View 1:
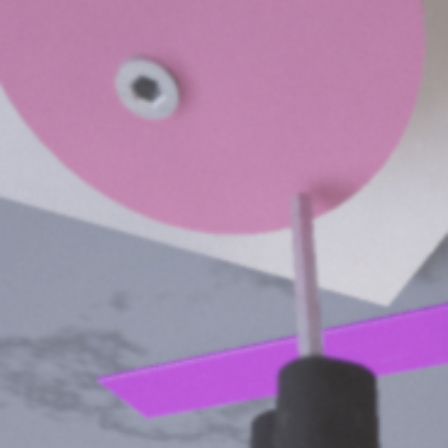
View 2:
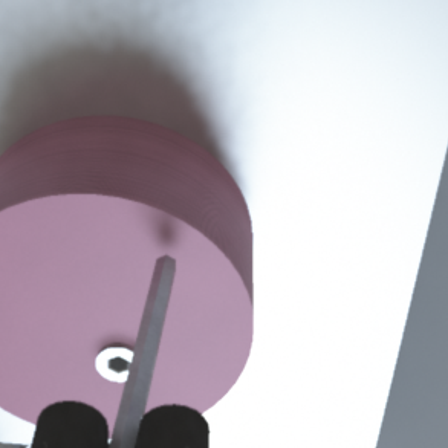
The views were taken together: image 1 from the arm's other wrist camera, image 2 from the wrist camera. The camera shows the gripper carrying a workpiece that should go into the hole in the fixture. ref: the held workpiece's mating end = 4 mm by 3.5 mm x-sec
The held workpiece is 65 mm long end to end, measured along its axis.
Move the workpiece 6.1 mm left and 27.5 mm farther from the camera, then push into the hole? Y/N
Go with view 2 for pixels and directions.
No. Swing the workpiece's rear end 4 deg right and 2 deg farther from the camera, pivoting on its tip. Roll it 3 deg clockwise, as seen from its rear end. Then make that move, and push it straight in.
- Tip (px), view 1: (300, 200)
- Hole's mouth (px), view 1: (147, 91)
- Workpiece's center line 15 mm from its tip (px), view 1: (305, 266)
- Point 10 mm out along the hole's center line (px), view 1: (138, 139)
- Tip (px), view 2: (166, 263)
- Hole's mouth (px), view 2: (118, 364)
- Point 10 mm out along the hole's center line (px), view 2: (111, 402)
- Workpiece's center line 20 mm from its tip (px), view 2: (149, 333)
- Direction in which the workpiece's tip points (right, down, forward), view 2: [0.09, -0.48, 0.87]
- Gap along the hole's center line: 1.5 mm
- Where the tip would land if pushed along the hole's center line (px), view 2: (167, 257)
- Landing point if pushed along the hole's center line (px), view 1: (300, 193)

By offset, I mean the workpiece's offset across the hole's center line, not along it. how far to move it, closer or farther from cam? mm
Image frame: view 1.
closer, 13.2 mm

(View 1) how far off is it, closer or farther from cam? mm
farther, 13.2 mm
